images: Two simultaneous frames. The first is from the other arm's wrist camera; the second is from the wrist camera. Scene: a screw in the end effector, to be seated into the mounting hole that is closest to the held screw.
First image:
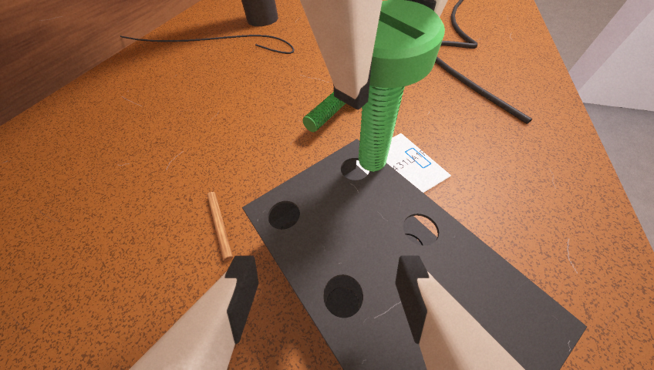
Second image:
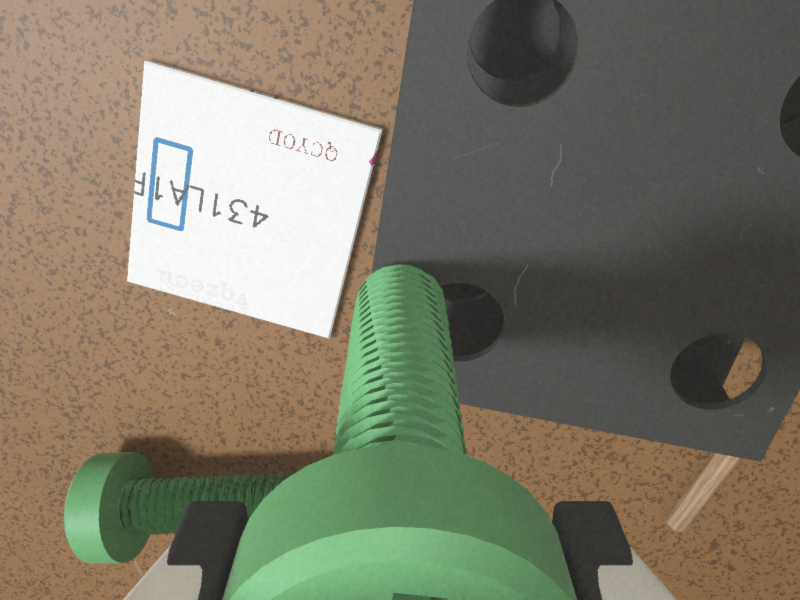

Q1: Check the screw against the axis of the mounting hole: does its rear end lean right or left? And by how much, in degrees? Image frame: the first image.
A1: Left, 1 degree
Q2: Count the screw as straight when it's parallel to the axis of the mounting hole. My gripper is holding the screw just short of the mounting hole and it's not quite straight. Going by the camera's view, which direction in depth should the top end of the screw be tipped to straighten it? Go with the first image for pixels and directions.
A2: Away from the camera
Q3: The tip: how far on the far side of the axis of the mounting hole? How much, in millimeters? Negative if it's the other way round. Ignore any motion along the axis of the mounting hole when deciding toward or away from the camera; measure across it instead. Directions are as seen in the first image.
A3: 8
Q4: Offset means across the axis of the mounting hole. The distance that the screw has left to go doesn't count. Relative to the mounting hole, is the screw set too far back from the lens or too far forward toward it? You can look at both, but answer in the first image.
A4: Too far back from the lens, 8 mm.
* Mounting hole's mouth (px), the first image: (354, 168)
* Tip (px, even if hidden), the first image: (372, 160)
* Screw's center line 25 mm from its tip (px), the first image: (375, 137)
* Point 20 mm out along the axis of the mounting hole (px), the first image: (356, 148)
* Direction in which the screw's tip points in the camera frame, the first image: [0.08, 0.48, 0.87]
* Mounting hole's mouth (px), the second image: (458, 323)
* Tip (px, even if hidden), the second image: (399, 303)
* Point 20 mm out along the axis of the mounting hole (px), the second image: (456, 372)
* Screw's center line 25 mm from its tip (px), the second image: (399, 359)
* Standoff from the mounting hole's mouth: 1 mm
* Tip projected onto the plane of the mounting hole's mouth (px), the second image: (400, 301)
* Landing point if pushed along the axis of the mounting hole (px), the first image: (372, 161)
